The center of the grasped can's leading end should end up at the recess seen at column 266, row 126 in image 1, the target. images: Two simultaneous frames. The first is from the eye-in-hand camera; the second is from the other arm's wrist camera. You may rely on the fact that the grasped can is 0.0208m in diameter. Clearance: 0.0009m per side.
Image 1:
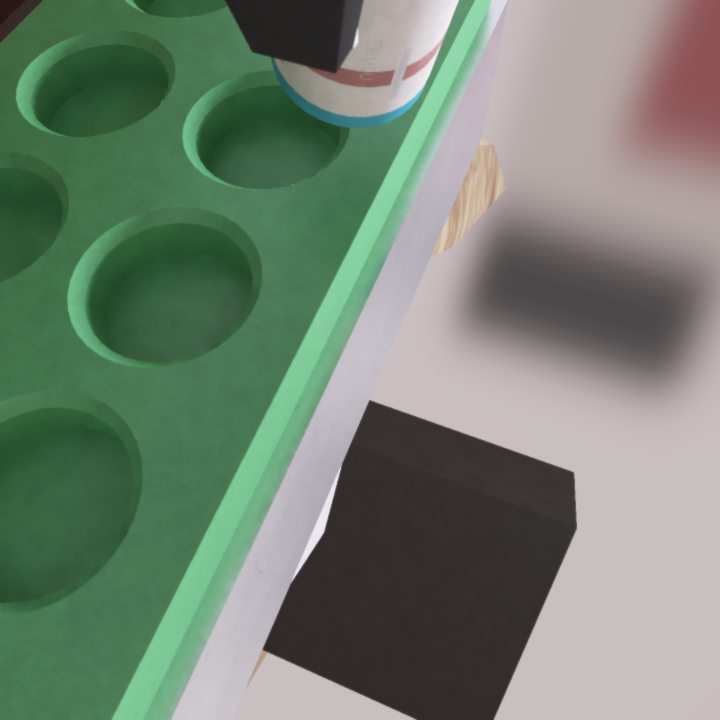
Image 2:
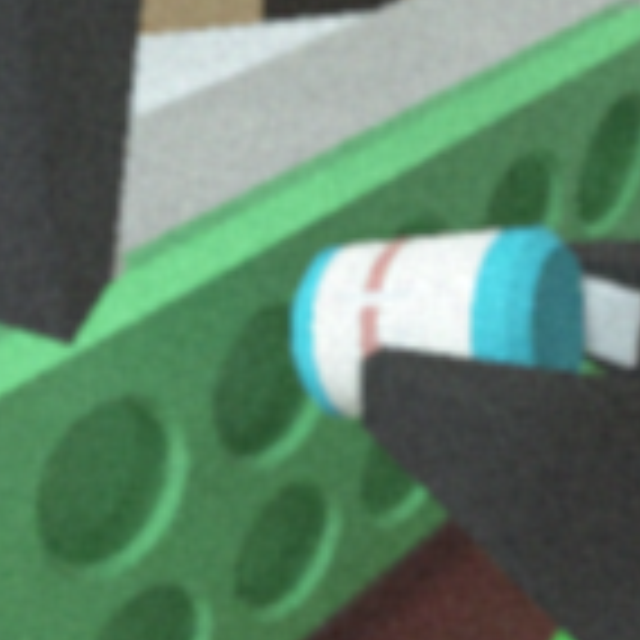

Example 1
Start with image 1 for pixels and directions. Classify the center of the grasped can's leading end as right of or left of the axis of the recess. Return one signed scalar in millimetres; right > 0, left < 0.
12.8
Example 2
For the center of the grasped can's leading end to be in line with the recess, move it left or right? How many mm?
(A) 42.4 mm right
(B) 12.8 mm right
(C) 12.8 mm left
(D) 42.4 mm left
C
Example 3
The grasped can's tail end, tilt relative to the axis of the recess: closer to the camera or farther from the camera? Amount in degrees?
18° closer
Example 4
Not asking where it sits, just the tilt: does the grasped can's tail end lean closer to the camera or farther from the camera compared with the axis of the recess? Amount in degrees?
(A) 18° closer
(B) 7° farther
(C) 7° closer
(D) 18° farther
A
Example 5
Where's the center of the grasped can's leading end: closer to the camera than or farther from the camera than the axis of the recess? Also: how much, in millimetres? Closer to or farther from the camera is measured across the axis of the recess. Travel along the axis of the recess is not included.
4.6 mm closer
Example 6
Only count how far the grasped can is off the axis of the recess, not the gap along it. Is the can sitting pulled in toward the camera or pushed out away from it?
Pulled in toward the camera, 4.6 mm.
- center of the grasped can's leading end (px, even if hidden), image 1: (349, 64)
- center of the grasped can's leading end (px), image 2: (329, 334)
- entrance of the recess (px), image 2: (275, 385)
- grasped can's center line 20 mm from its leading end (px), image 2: (473, 328)
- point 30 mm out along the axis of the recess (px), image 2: (447, 461)
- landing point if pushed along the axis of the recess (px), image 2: (257, 306)
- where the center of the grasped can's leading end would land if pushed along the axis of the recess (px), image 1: (352, 138)
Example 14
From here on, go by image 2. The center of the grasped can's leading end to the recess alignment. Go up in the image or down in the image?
down
